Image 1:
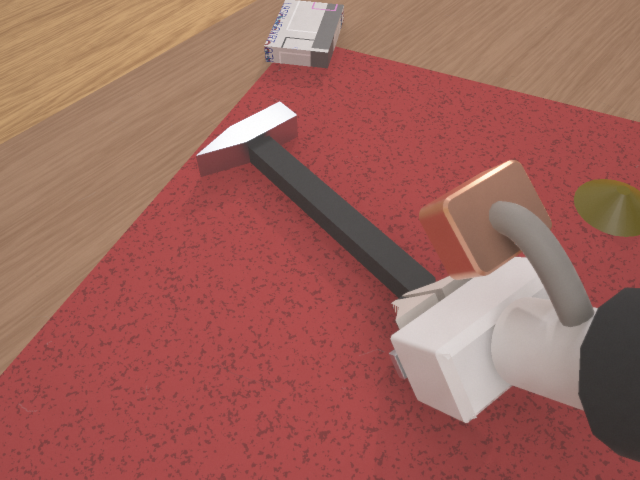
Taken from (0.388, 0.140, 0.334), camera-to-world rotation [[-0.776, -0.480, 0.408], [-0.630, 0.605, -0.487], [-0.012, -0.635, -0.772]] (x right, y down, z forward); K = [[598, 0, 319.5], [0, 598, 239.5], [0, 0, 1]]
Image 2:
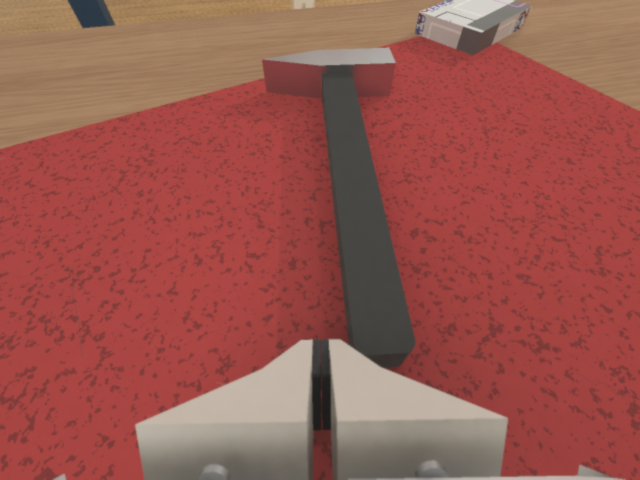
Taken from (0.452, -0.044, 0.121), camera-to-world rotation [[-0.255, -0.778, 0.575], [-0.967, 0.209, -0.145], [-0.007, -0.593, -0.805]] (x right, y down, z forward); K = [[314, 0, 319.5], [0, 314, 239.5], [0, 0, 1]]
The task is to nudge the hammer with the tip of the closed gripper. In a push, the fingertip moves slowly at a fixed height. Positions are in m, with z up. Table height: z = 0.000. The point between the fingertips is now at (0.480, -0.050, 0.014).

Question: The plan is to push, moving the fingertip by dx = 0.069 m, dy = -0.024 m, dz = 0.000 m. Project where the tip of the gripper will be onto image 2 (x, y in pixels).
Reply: (332, 202)

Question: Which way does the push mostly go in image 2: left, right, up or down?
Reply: up

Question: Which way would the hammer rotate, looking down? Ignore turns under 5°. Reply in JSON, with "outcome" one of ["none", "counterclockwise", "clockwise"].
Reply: {"outcome": "none"}

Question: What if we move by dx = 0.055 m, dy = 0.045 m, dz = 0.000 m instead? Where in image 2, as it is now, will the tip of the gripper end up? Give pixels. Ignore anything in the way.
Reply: (179, 258)

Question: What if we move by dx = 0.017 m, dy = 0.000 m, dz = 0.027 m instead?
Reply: (305, 280)

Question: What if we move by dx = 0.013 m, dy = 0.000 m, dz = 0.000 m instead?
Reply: (311, 326)
